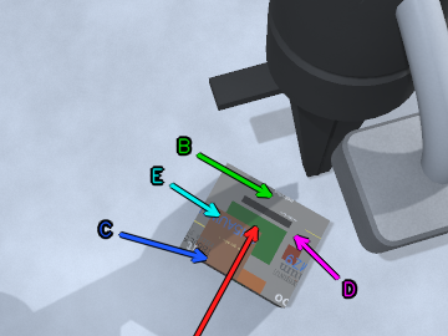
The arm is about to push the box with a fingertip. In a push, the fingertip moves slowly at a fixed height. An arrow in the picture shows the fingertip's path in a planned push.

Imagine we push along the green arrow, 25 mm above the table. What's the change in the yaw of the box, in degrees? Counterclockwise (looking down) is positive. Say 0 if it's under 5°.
-33
